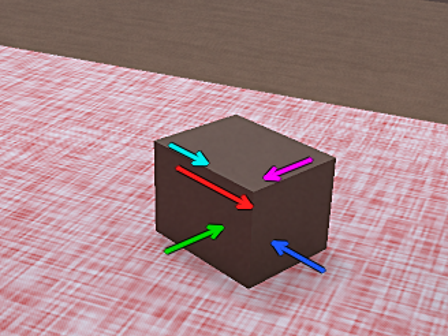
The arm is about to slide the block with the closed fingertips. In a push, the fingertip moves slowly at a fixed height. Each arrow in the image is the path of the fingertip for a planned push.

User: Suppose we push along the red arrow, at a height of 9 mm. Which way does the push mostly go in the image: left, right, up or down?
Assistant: right

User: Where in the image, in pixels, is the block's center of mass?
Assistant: (241, 195)

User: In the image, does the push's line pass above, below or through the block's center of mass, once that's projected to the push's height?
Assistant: Above it

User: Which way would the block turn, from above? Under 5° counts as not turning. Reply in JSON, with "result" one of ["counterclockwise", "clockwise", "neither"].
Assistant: {"result": "clockwise"}
